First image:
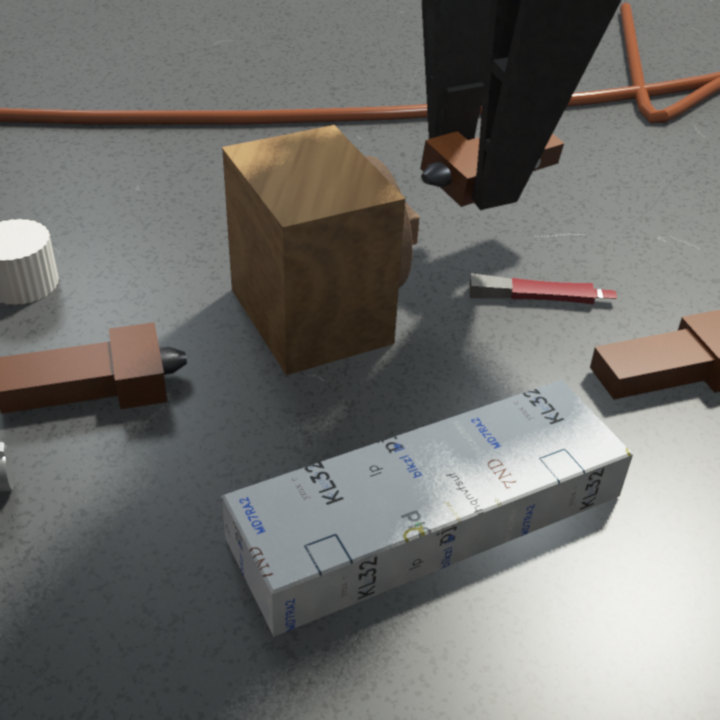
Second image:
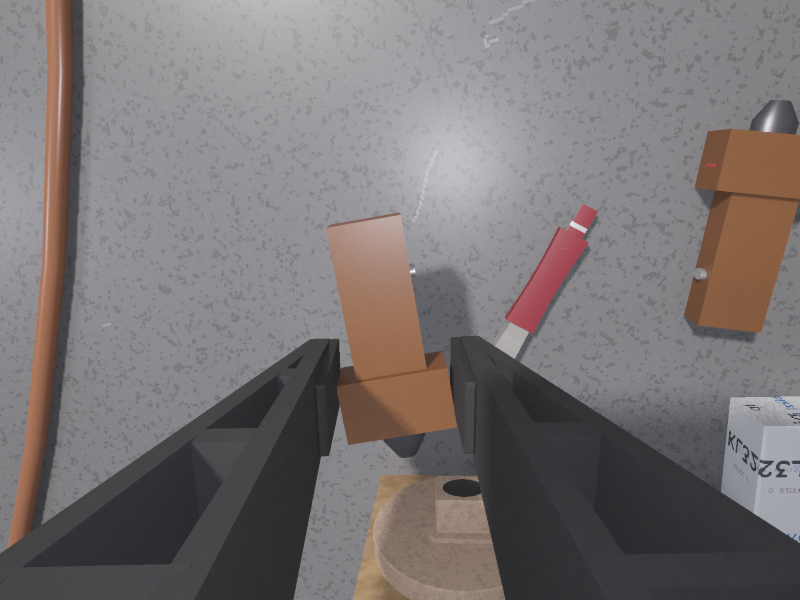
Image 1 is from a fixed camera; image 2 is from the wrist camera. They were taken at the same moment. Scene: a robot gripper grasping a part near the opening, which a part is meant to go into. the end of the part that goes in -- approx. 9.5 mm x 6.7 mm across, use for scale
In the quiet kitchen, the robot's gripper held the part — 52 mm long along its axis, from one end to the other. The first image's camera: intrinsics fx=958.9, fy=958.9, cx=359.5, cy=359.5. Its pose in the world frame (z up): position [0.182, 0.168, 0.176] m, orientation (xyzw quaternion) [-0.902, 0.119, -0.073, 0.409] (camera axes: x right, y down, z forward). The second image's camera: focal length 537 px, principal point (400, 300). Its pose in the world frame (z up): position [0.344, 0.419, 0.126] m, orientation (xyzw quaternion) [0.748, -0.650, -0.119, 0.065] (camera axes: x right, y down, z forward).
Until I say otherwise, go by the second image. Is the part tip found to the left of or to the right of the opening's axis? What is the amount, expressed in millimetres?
left, 12 mm
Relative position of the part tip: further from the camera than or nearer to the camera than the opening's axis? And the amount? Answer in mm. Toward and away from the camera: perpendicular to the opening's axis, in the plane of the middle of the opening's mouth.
nearer, 5 mm
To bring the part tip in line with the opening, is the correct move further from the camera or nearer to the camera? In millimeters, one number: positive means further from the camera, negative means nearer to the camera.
5
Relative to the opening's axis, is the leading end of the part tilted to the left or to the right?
right
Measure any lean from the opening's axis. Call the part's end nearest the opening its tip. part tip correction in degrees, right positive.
-7
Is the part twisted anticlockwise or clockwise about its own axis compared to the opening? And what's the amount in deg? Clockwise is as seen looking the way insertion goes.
anticlockwise, 6°
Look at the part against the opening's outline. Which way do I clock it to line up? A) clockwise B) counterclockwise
A
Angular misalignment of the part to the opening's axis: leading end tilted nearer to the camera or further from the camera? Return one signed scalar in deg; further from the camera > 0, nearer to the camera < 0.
-1
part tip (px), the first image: (424, 178)
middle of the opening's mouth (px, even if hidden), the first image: (409, 220)
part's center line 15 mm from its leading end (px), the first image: (462, 167)
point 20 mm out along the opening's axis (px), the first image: (464, 206)
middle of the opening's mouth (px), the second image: (463, 487)
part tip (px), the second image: (407, 454)
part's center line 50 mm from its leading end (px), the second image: (365, 229)
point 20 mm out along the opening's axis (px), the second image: (461, 409)
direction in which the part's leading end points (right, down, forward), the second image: [0.17, 0.96, 0.22]
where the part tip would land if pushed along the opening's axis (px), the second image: (410, 500)
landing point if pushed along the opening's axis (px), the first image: (392, 186)
